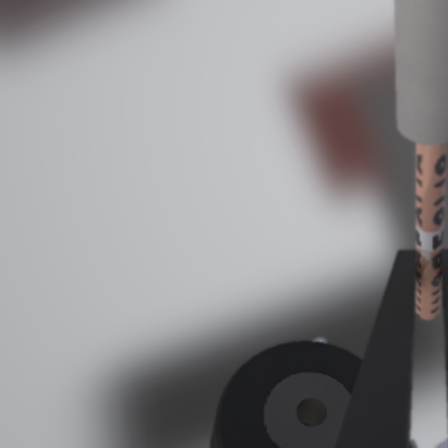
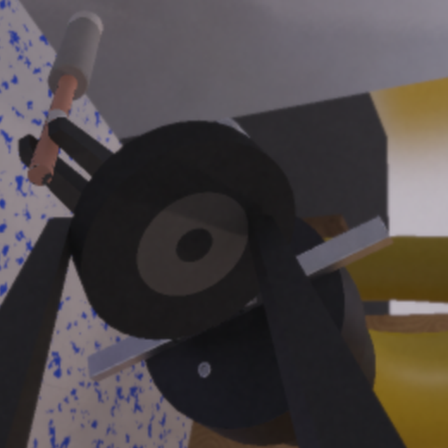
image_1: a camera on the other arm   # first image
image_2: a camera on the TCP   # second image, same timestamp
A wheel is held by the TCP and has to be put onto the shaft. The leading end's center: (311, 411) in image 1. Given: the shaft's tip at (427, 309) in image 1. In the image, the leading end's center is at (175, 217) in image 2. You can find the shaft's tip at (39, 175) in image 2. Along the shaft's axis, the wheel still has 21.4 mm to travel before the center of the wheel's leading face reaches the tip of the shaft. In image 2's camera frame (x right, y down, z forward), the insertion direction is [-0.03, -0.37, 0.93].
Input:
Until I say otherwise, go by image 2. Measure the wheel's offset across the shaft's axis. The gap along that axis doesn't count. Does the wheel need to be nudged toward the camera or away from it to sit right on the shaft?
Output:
Away from it
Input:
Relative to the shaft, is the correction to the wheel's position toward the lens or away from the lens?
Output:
Away from the lens
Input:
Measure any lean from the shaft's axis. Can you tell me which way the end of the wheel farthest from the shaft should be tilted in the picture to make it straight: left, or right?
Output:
Left
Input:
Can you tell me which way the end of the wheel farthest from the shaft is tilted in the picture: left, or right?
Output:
Right
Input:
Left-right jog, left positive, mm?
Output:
29 mm
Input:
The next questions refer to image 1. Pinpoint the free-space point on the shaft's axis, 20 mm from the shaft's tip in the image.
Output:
(426, 356)
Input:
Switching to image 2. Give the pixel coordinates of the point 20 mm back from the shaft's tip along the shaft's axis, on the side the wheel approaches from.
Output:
(23, 228)
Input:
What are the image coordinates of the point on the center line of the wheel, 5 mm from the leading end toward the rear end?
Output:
(185, 232)
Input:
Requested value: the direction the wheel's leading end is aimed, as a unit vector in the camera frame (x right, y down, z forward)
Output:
[-0.37, -0.36, 0.86]
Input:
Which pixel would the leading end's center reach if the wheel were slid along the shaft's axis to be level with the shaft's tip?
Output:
(172, 162)
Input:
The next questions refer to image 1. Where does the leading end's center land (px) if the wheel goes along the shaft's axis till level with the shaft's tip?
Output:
(300, 361)
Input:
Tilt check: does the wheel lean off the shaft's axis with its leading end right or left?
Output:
Right
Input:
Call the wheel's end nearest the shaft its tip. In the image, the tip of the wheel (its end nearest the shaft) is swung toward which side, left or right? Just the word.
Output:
right
